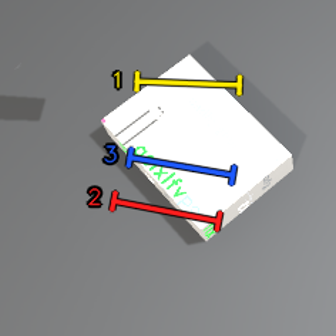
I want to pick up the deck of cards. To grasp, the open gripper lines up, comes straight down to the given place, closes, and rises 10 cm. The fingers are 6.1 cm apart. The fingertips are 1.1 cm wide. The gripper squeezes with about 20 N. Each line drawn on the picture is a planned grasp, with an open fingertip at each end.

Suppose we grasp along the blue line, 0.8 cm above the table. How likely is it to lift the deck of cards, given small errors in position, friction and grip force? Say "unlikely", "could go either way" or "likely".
unlikely
